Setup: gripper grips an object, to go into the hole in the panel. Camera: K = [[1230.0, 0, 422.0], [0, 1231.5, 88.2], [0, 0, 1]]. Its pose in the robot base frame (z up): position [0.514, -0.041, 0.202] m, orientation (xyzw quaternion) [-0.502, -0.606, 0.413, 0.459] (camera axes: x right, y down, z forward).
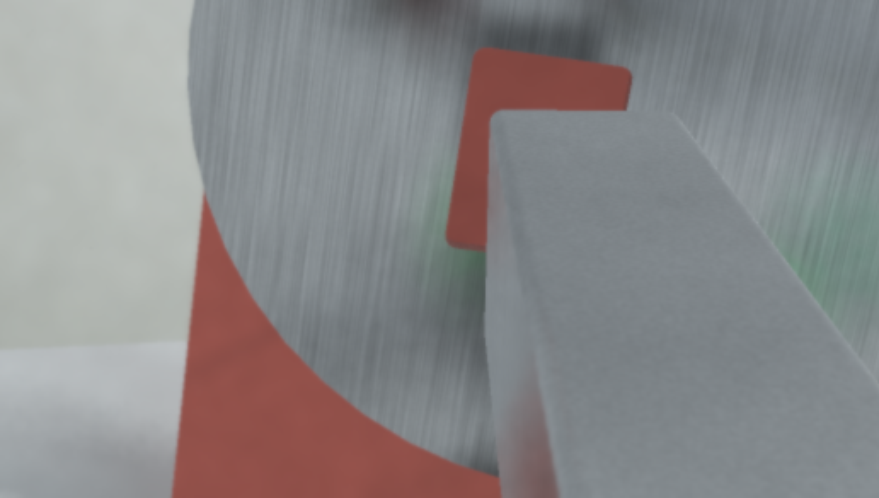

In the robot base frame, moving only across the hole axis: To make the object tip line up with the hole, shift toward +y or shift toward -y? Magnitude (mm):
-y, 3.4 mm
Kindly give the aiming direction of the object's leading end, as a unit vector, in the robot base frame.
[-1.00, -0.07, 0.00]
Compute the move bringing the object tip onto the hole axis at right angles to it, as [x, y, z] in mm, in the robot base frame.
[0.2, -3.4, -0.9]
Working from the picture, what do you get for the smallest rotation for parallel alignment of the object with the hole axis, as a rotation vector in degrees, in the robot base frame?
[0, 0, 0]
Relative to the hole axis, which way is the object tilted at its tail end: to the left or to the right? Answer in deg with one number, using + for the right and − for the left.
0.0
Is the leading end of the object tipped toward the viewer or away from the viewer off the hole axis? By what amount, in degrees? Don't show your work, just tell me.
0.0°
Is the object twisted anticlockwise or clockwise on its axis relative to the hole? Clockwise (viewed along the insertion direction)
Anticlockwise
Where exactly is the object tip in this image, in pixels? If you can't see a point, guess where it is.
(579, 229)
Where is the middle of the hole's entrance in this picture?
(537, 159)
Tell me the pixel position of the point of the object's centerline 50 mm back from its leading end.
(626, 366)
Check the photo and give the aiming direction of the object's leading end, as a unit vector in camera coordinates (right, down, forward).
[0.00, -0.24, 0.97]
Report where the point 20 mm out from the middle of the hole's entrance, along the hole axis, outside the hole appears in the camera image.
(546, 191)
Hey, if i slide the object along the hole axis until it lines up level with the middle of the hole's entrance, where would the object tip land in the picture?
(555, 156)
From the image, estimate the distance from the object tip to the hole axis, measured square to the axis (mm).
3.6 mm
